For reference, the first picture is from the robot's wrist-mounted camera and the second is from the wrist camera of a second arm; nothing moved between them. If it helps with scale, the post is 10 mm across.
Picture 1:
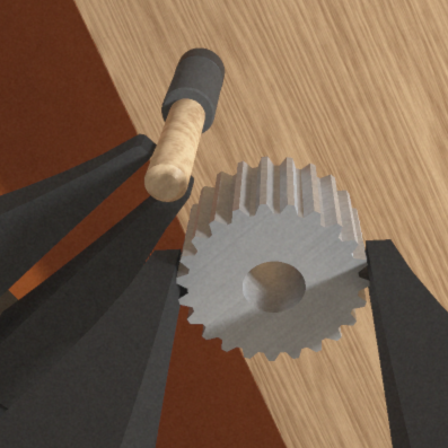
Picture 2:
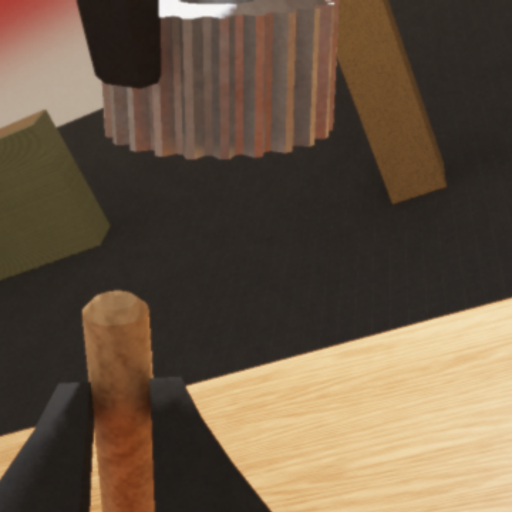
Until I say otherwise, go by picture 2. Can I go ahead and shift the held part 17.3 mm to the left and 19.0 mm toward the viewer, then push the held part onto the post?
Yes. It's already straight, so go ahead.
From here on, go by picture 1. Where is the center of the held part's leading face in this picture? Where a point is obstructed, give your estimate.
[274, 233]
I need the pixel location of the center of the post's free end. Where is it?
[164, 186]
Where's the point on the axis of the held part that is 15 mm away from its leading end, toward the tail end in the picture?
[274, 274]
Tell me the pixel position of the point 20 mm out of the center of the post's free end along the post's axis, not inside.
[150, 231]
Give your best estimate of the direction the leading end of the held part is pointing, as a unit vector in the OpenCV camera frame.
[-0.07, -0.49, 0.87]
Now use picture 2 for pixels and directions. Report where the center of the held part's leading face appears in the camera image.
[218, 126]
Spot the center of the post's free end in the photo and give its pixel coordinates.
[114, 300]
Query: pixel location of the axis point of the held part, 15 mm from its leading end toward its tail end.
[217, 28]
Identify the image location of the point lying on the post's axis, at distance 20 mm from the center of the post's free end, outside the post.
[104, 171]
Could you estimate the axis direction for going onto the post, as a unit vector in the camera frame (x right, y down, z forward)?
[0.04, 0.88, 0.46]
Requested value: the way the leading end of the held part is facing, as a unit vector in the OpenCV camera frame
[0.03, 0.89, 0.46]
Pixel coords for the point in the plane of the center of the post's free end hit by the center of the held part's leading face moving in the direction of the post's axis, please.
[220, 247]
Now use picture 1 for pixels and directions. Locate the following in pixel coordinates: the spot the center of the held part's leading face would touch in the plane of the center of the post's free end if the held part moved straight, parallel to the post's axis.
[275, 187]
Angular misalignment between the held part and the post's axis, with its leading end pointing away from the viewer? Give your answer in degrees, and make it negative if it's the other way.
0
